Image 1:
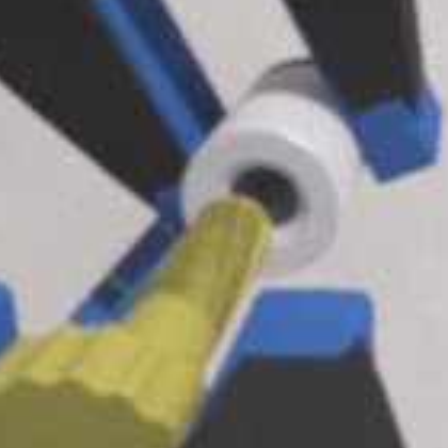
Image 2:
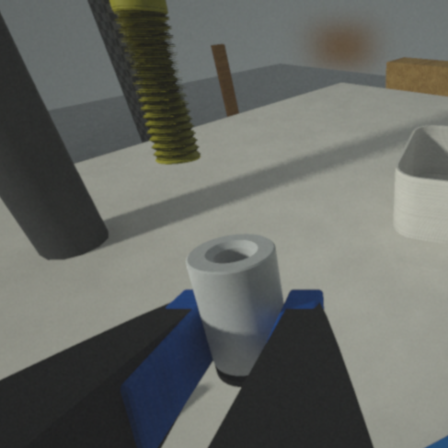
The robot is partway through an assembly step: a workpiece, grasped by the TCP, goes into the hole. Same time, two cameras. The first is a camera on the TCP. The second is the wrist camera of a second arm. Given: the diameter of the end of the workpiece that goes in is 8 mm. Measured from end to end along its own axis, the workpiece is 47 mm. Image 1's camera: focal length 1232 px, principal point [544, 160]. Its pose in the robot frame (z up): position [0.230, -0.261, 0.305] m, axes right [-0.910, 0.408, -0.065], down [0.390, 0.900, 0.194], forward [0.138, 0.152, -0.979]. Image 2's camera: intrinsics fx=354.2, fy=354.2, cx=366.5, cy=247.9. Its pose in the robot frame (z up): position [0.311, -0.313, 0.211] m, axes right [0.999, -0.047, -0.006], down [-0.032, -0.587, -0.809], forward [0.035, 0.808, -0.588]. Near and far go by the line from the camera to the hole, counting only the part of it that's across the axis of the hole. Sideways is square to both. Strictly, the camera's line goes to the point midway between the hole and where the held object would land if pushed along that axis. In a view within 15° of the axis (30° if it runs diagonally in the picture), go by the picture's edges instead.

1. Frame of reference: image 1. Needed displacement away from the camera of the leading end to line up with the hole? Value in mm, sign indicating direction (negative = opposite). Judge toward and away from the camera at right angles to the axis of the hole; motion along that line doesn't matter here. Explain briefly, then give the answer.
Image 1: leading end at [234, 230], hole at [260, 204]
Image 2: leading end at [178, 159], hole at [231, 251]
Let g be the gap along the axis, d the offset away from image 1's camera, and s the offset to the right in image 1
s ≈ -1.0 mm
In image 1 it looks 3.6 mm out along the axis: 0.42 g + 0.91 d + 0.01 s = 3.6
In image 2 it looks 18.6 mm out along the axis: 0.9 g + 0.09 d + 0.42 s = 18.6
Solving: g = 21.7 mm, d = -6.1 mm
Answer: 6.1
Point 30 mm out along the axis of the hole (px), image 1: [193, 317]
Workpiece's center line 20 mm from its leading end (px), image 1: [179, 319]
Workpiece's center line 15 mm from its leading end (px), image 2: [156, 70]
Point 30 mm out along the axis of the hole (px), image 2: [201, 109]
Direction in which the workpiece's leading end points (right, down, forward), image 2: [0.01, 0.89, 0.46]
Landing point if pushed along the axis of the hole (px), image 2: [204, 260]
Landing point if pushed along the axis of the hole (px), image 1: [278, 159]

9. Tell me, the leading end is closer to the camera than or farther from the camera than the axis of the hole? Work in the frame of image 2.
Closer
